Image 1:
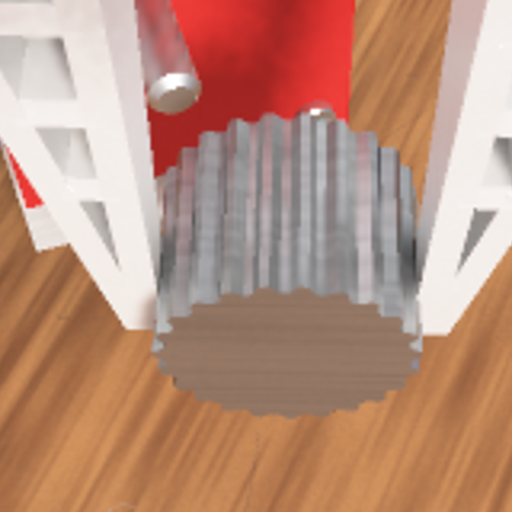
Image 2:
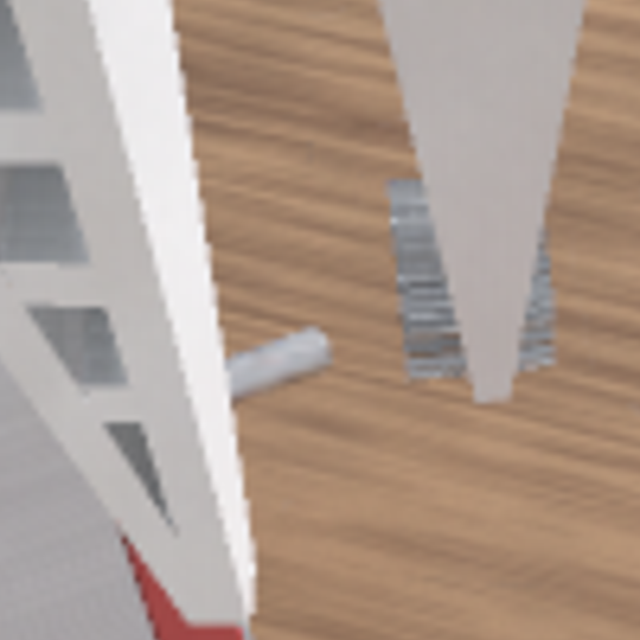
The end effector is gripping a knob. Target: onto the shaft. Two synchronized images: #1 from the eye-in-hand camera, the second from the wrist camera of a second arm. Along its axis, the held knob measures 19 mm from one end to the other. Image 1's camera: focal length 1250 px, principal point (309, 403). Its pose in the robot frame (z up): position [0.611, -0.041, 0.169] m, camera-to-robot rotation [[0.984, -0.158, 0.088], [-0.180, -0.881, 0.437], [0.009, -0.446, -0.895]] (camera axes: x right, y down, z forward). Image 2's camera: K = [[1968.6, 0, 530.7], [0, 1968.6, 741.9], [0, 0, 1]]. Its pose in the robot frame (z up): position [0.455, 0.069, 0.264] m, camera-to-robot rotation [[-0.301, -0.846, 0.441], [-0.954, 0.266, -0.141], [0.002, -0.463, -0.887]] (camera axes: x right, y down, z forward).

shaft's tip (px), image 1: (176, 100)
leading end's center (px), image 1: (290, 195)
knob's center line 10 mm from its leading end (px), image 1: (289, 278)
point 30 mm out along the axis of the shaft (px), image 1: (261, 341)
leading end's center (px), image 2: (397, 281)
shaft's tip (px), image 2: (326, 347)
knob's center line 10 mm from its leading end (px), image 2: (473, 274)
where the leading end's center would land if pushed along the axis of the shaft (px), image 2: (304, 315)
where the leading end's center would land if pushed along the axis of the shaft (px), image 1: (253, 99)
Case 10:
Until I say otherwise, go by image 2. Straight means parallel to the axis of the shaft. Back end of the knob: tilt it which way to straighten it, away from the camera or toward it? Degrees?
Away from the camera, 12°
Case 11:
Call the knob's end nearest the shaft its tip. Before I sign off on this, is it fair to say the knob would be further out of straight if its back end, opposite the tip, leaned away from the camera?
No
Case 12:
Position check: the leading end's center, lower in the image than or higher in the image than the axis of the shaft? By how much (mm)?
4.7 mm higher
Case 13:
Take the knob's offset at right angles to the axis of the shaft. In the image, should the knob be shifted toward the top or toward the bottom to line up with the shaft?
Toward the bottom
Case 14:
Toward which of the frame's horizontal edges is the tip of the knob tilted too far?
Toward the top edge
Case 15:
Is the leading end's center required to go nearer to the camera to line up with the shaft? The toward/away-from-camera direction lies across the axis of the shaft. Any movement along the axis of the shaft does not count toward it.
yes
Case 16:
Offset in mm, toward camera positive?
-7.3 mm
